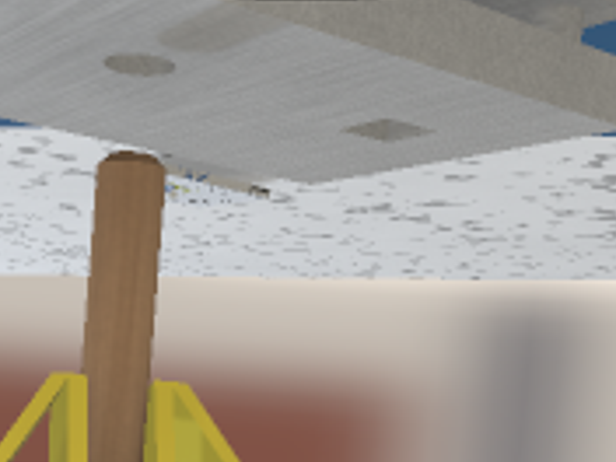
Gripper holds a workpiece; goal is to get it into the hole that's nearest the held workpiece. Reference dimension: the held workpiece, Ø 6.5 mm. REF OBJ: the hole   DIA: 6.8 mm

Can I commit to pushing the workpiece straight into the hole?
Yes. It's lined up and straight, so slide it straight in.
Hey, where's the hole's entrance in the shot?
(139, 65)
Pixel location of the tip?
(132, 156)
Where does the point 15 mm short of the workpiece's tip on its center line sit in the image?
(119, 318)
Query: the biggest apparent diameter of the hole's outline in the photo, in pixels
73
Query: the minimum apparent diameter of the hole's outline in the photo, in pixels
22
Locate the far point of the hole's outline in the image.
(138, 75)
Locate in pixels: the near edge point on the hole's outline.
(140, 54)
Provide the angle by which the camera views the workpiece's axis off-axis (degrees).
78
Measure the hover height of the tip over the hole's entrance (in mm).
8
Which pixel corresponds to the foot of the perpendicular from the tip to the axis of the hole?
(132, 156)
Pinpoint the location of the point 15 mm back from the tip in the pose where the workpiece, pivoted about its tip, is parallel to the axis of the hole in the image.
(119, 318)
